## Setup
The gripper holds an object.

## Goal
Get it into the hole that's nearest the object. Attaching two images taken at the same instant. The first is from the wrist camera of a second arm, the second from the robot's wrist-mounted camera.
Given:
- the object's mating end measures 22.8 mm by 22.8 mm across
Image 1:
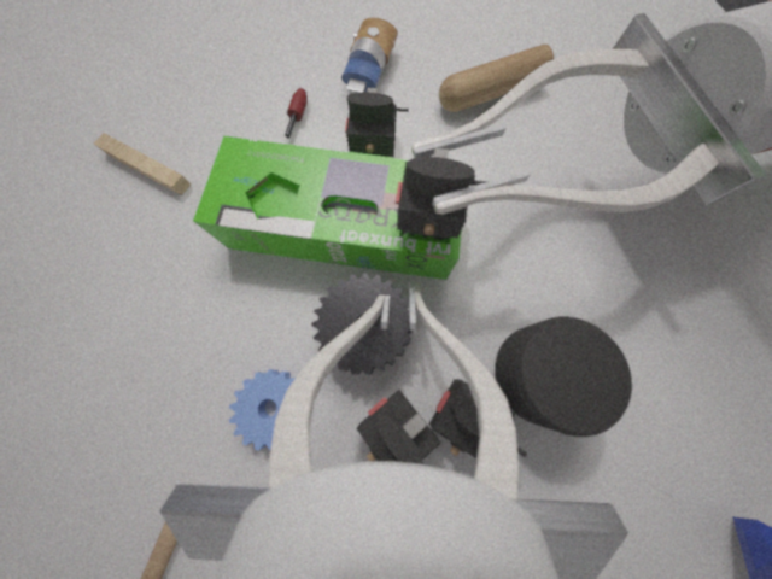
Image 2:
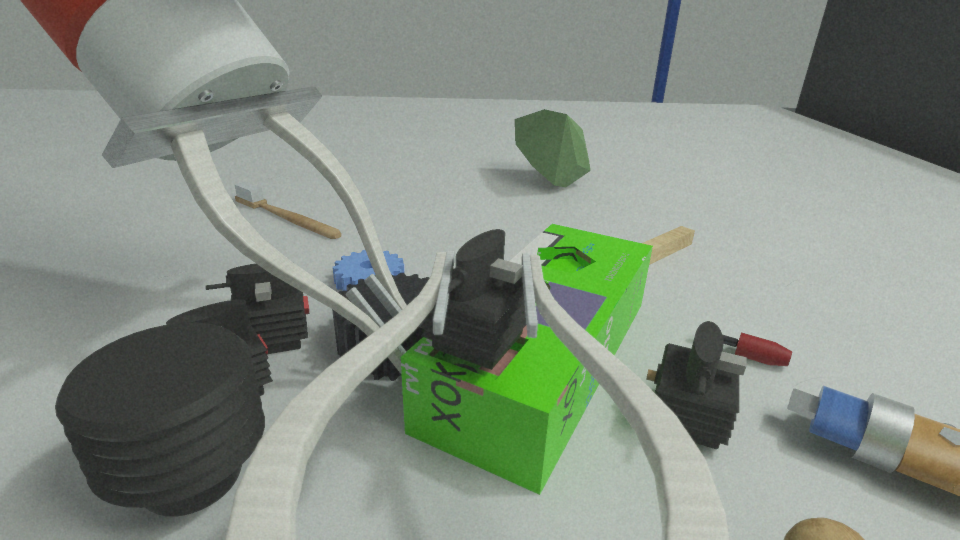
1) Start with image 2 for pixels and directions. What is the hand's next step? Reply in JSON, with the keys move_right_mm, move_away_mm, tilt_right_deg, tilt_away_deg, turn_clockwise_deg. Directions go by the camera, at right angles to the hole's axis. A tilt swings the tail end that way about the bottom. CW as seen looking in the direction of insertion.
{"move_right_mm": 0.5, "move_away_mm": 0.4, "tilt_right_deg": 0, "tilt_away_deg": 0, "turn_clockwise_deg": 0}
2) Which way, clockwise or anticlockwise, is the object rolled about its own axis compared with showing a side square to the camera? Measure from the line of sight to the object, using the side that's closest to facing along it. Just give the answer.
clockwise
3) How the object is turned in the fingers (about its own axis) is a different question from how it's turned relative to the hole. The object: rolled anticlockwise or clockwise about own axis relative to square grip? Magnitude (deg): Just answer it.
clockwise, 27°
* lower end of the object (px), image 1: [428, 216]
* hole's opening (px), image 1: [427, 217]
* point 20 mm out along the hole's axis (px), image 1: [432, 195]
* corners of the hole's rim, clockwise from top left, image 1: [405, 192], [454, 199], [449, 244], [398, 237]
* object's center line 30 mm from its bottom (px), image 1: [437, 179]
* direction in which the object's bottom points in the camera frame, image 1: [-0.02, 0.27, 0.96]
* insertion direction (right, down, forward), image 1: [-0.02, 0.27, 0.96]
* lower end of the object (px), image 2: [478, 342]
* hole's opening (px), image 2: [479, 346]
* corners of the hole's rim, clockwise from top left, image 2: [427, 354], [465, 318], [529, 339], [495, 380]
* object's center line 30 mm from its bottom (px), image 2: [481, 264]
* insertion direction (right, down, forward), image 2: [-0.02, 0.89, 0.46]
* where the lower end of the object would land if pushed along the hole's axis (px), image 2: [478, 347]
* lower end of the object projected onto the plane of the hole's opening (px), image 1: [428, 218]
